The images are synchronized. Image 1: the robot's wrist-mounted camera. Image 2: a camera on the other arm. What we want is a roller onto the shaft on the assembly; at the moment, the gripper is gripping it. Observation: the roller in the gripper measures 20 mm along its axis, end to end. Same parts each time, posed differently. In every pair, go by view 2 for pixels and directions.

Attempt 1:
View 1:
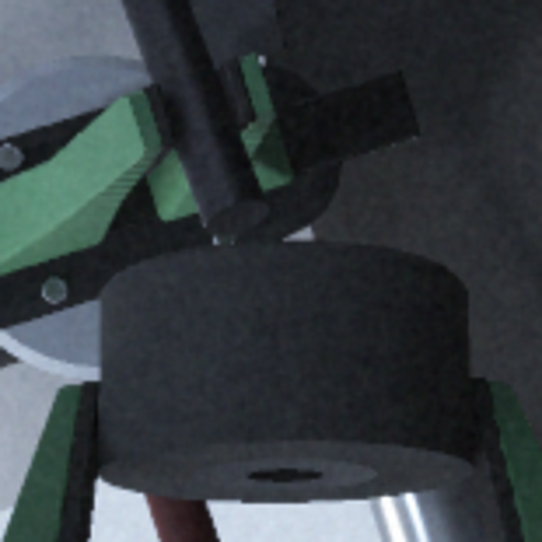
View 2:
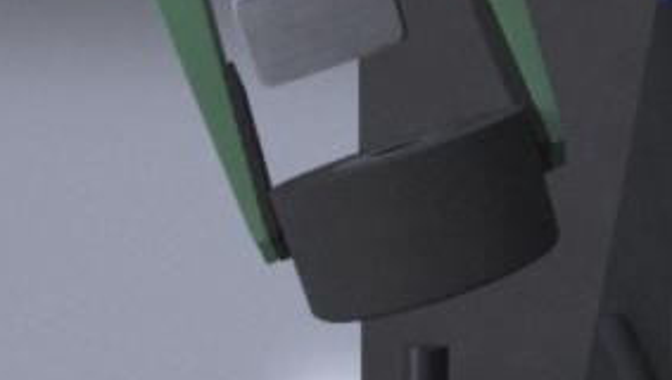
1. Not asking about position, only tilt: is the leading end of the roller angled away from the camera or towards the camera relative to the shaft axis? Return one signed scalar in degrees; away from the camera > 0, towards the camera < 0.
8.8

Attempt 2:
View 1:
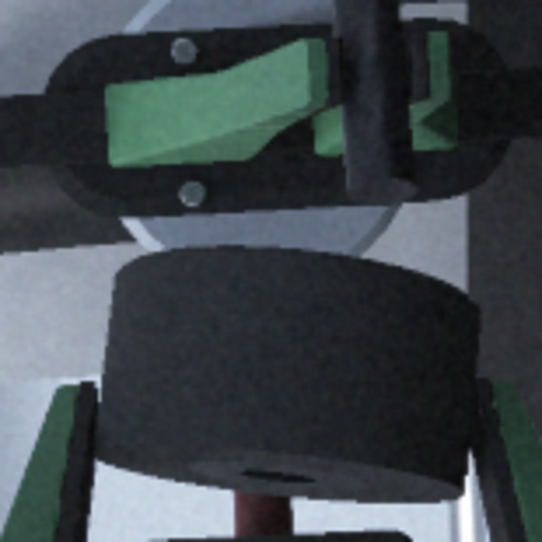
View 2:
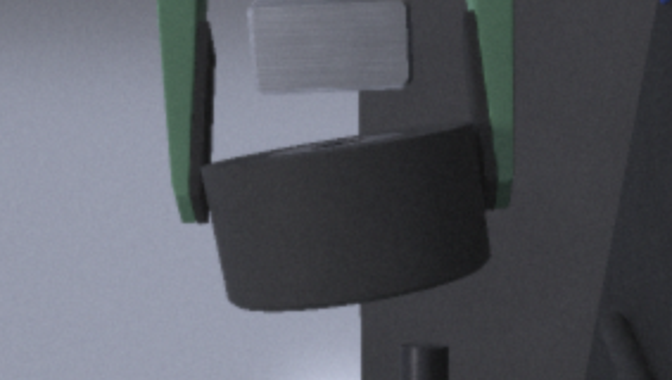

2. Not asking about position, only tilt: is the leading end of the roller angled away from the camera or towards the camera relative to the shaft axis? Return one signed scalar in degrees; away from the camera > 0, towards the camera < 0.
7.2

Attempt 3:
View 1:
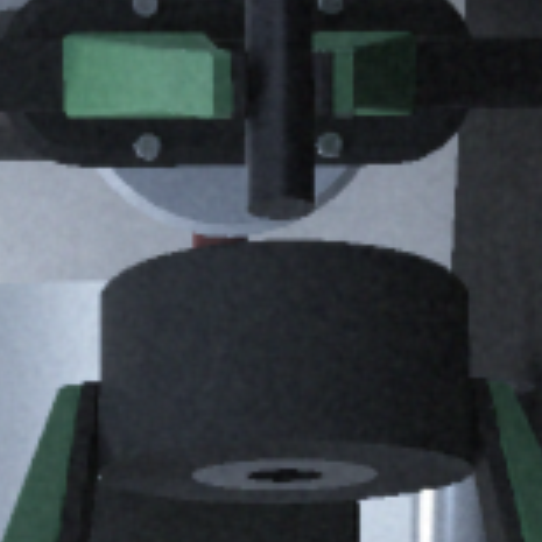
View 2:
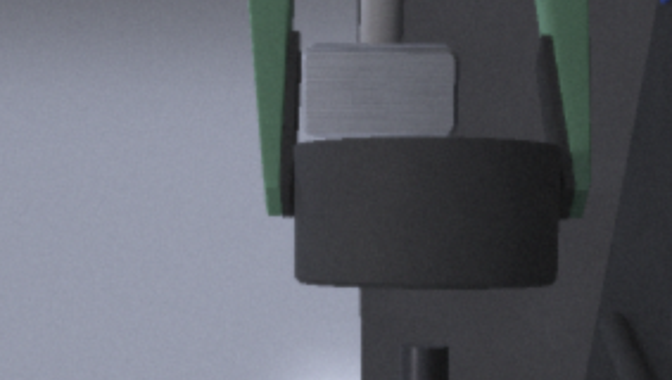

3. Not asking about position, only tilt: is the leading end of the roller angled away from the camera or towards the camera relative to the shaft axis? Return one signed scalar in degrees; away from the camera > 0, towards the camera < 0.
-0.2
